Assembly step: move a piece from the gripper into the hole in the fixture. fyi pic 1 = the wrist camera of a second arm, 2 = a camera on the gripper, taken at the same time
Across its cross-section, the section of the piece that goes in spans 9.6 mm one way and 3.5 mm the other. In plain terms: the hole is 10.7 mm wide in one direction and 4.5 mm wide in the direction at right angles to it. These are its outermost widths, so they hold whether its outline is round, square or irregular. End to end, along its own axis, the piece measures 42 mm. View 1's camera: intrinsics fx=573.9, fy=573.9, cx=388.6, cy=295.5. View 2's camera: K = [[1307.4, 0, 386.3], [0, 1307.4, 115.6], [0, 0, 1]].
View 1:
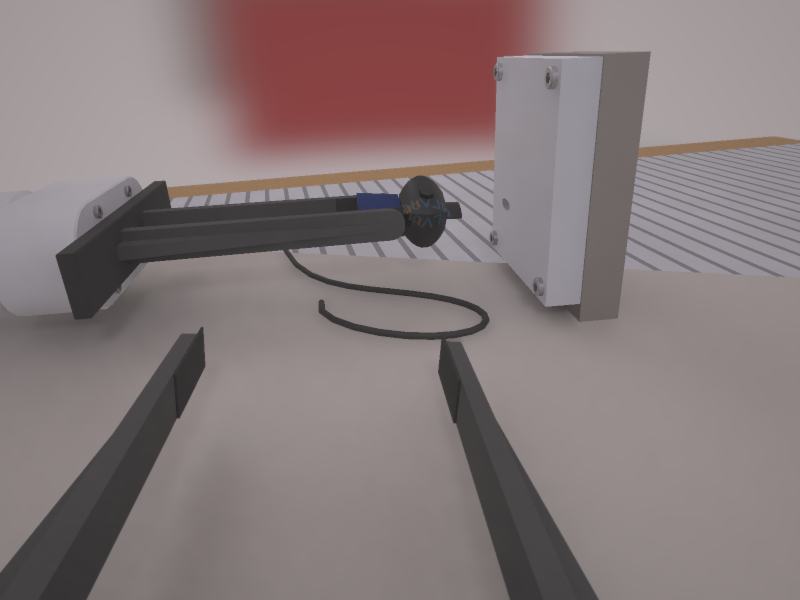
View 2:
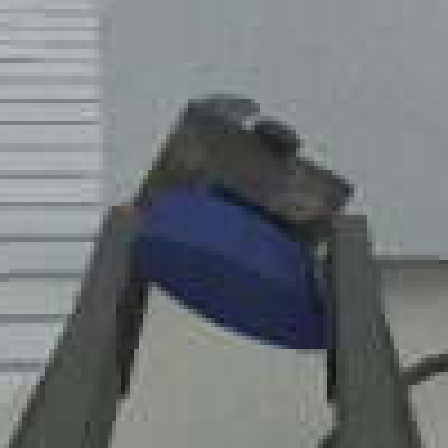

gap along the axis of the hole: 20.2 mm
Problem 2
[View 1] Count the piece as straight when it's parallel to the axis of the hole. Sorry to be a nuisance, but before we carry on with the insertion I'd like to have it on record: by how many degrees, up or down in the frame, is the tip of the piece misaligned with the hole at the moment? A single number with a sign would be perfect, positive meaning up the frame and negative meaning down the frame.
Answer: -2°
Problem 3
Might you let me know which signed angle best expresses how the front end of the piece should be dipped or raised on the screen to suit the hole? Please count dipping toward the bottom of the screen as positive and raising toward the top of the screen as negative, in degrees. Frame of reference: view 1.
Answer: -2°
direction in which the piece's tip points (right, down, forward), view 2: [-0.09, -0.31, 0.95]
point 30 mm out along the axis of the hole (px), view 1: (435, 209)
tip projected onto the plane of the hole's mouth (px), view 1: (507, 206)
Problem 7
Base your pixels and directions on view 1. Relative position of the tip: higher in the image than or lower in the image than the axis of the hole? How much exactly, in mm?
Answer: lower, 1.0 mm
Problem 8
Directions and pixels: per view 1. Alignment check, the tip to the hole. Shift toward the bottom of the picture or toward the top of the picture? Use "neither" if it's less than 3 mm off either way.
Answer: neither
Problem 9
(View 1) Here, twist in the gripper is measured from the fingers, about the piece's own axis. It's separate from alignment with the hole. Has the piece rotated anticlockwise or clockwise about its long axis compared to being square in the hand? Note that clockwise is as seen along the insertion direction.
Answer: clockwise
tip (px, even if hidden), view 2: (239, 161)
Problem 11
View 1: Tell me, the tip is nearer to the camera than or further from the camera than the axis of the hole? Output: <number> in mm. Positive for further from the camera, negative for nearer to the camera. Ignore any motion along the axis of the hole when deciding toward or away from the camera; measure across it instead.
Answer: -2.7
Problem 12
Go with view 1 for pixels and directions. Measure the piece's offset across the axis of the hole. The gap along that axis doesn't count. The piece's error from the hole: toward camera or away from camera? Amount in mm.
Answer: Toward camera, 2.7 mm.
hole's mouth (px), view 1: (505, 204)
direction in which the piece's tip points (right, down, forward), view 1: [0.99, -0.06, 0.11]
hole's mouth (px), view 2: (225, 109)
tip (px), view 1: (459, 210)
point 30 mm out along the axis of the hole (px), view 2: (215, 187)
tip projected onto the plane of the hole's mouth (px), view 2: (244, 111)
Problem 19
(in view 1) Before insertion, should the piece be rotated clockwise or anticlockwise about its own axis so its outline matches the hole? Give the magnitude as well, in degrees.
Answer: anticlockwise, 28 deg
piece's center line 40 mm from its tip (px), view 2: (233, 288)
